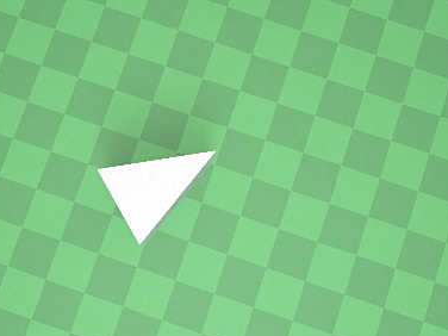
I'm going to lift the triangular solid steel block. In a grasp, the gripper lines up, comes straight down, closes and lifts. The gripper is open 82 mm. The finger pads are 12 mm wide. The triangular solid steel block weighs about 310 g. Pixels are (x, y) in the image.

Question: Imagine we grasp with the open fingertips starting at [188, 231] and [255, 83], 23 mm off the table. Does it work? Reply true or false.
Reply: false
